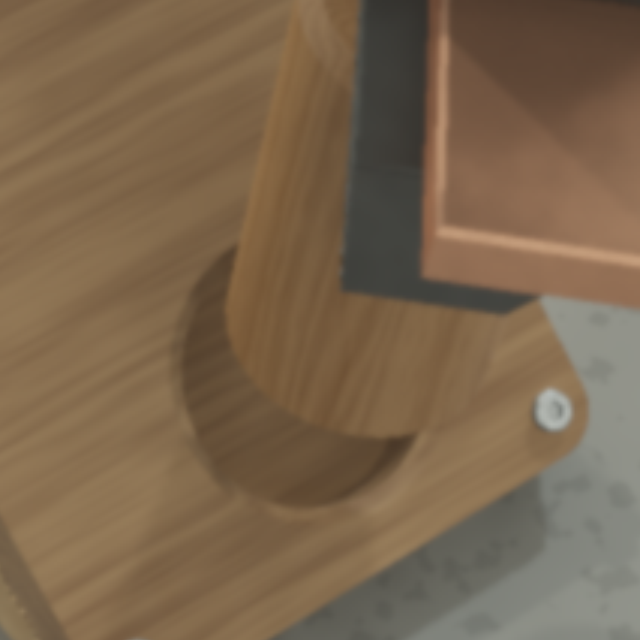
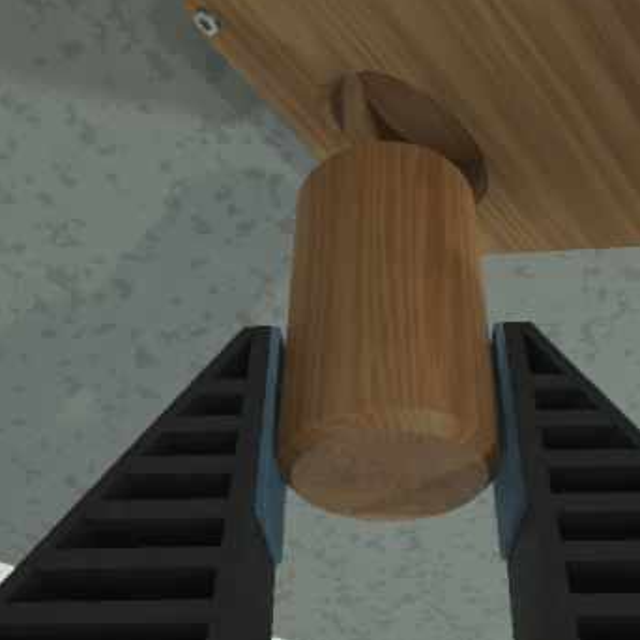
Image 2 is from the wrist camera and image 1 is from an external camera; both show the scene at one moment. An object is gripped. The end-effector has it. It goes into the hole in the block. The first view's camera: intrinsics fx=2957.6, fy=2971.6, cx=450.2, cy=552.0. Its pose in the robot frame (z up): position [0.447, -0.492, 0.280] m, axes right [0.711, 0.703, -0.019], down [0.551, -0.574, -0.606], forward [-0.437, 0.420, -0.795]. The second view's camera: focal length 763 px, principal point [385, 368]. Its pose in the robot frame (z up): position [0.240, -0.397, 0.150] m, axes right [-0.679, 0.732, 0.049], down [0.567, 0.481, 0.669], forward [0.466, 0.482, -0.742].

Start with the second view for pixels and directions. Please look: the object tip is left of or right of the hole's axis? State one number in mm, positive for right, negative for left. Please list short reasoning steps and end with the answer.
Leading end at [385, 205], hole at [400, 147]
Gap along the axis ≈ 11.3 mm
Pushed straight in, it lands at [416, 155]
Its miss has a component of 18.2 px right
Scale that way ≈ 5.77 px/mm
Offset = 18.2 / 5.77 = 3.2 mm
Final answer: +3.2

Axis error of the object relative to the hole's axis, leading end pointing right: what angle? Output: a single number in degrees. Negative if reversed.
-22

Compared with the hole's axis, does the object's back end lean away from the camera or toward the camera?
Toward
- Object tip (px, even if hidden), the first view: [357, 337]
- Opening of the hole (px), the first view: [313, 374]
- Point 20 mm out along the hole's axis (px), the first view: [378, 358]
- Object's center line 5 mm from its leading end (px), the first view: [365, 309]
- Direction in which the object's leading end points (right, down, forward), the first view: [-0.20, 0.56, 0.80]
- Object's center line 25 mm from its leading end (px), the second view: [387, 320]
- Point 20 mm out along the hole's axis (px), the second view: [343, 236]
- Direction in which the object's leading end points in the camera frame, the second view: [-0.01, -0.82, 0.57]
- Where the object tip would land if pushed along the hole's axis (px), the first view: [321, 347]
